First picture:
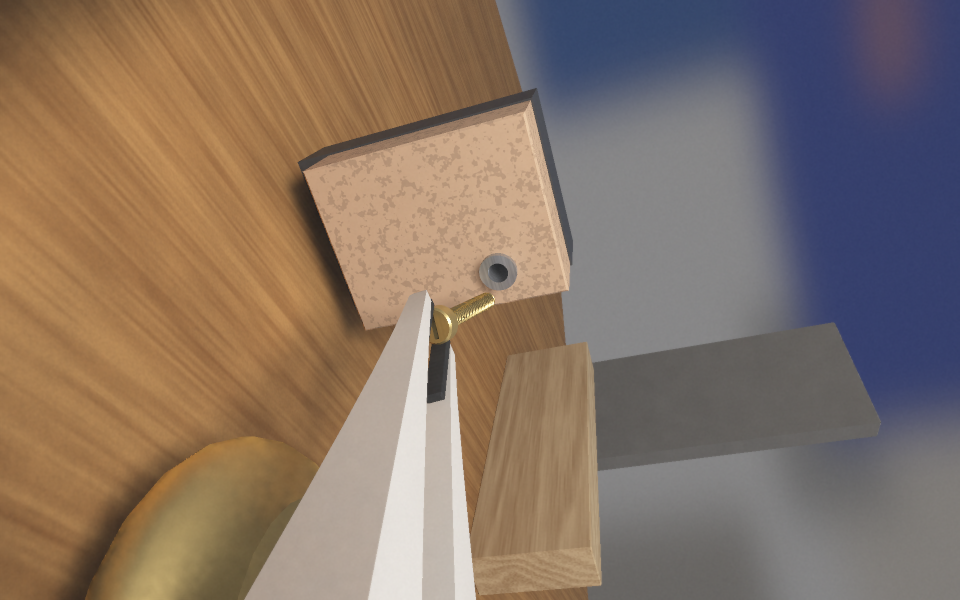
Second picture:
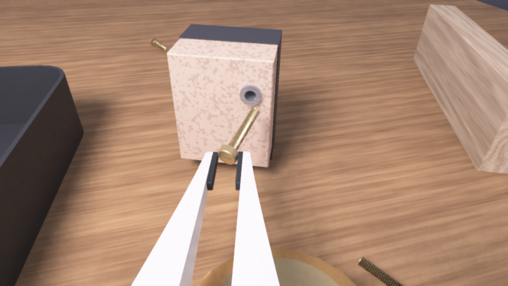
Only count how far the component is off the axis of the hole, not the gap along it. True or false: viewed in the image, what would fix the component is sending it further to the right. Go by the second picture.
False
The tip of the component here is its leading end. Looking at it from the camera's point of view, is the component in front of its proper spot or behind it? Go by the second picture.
behind
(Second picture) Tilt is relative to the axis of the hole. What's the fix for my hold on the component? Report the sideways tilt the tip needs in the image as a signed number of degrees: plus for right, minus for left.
-12°
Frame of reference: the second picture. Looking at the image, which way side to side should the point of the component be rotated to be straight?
Left
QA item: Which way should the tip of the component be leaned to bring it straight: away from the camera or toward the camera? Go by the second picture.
The tip should be leaned 16° away from the camera.
